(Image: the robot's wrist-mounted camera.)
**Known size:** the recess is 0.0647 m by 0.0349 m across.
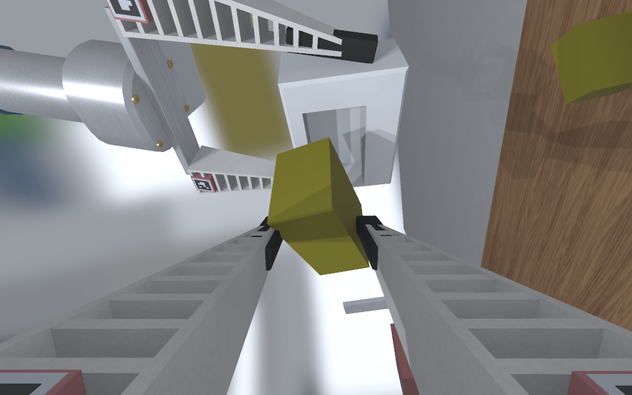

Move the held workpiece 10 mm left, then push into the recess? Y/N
No. That move goes the wrong way. Twist the held workpiece 16° clockwise, as seen from its rear end. Shift the held workpiece 10 mm right. Then slide it straight in.

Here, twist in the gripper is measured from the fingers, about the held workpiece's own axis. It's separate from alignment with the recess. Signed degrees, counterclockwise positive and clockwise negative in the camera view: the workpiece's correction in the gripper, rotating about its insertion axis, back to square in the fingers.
-22°

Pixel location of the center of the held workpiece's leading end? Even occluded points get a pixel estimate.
(323, 182)

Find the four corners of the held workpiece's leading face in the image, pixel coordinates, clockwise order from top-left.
(277, 154), (329, 136), (361, 204), (319, 214)

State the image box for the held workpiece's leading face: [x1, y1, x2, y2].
[277, 136, 361, 214]

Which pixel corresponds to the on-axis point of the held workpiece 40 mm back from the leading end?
(324, 242)

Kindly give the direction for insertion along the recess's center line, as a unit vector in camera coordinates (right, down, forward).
[-0.03, -0.78, 0.62]

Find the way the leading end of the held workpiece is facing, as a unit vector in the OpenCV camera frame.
[0.00, -0.78, 0.63]

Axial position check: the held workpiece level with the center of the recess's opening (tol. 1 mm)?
no

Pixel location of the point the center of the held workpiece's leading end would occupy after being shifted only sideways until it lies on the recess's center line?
(340, 180)

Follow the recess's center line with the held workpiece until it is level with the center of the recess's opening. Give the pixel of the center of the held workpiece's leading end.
(321, 155)

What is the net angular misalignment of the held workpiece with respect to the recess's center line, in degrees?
2°
